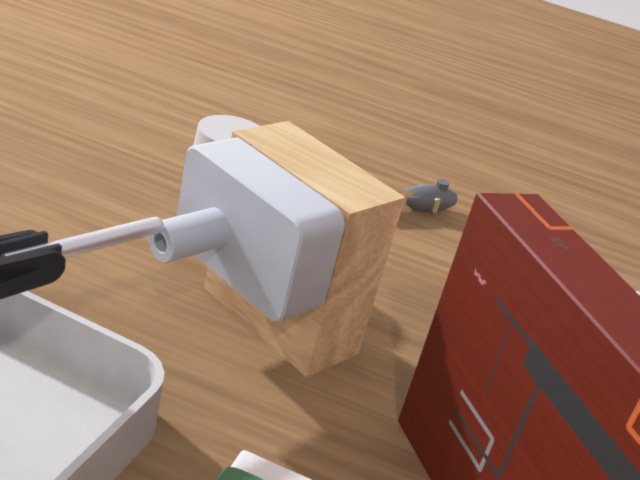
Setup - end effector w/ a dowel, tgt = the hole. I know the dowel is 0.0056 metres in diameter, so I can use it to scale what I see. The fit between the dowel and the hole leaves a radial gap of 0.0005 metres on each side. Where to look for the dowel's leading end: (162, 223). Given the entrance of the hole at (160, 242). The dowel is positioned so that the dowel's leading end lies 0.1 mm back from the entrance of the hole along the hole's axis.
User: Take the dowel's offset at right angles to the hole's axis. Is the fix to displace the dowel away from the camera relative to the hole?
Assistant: Yes
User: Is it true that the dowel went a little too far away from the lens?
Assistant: No
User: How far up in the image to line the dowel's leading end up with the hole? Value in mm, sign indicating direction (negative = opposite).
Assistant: -6
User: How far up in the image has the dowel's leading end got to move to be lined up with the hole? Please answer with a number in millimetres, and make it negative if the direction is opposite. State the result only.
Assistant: -6
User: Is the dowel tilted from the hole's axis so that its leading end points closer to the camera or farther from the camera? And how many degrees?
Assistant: 0°
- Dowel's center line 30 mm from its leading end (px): (77, 245)
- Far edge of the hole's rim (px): (154, 244)
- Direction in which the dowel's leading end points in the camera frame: [0.71, -0.22, 0.67]
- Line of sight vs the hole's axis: 58°
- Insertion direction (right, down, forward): [0.71, -0.22, 0.67]
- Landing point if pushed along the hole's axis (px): (162, 223)
